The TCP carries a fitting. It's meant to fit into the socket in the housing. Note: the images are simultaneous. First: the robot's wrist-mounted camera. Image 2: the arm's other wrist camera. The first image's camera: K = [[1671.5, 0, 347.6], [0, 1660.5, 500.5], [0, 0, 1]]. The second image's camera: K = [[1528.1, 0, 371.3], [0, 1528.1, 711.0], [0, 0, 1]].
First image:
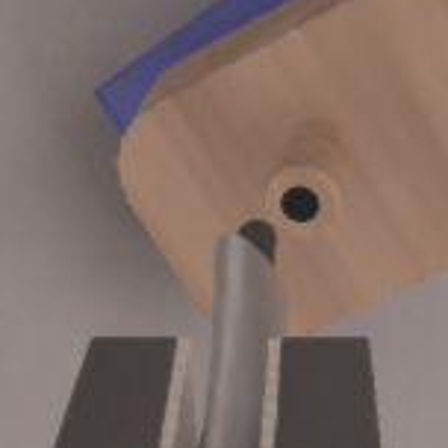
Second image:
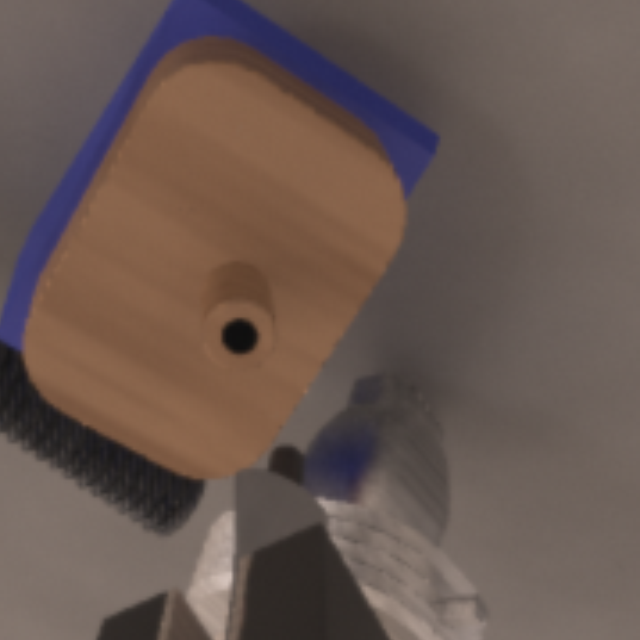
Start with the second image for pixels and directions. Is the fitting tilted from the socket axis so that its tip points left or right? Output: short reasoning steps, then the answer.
Tip at (286, 460)
10 mm back along its center line: (282, 501)
If it were straight, that would be at (291, 498)
The difference has a component of 9.7 px left
At about 9.27 px/mm, that's 9.7 / 9.27 = 1.0 mm
Its tail end leans asin(1.0 / 10) = 6° that way, so its tip points right
Answer: right
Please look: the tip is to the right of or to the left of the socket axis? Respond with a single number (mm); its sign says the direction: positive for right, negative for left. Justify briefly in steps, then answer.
Tip at (286, 460), socket at (239, 336)
Gap along the axis ≈ 24.9 mm
Pushed straight in, it lands at (275, 379)
Its miss has a component of 30.5 px right
Scale that way ≈ 7.96 px/mm
Offset = 30.5 / 7.96 = 3.8 mm
Answer: 3.8
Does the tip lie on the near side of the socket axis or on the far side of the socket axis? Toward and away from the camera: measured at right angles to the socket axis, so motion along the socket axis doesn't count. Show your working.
The second image: tip at (286, 460), socket at (239, 336)
The first image: tip at (257, 236), socket at (300, 204)
Let g be the gap along the axis, d the offset away from the second image's camera, and s the offset to the right in the second image
s ≈ 3.8 mm
In the second image it looks 14.0 mm out along the axis: 0.33 g + 0.94 d - 0.03 s = 14.0
In the first image it looks 4.6 mm out along the axis: 0.42 g - 0.9 d - 0.09 s = 4.6
Solving: g = 25.1 mm, d = 6.2 mm
Answer: far side
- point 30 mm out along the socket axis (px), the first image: (263, 320)
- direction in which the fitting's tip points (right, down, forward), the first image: [0.00, -0.57, 0.82]
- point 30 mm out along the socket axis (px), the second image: (248, 432)
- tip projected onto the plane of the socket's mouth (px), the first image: (289, 147)
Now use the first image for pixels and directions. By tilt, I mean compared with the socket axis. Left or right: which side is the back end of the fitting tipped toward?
Right
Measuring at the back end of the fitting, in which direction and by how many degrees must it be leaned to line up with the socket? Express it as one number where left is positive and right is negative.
+6°
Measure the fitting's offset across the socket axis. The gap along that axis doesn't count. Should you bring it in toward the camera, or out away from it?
Out away from it
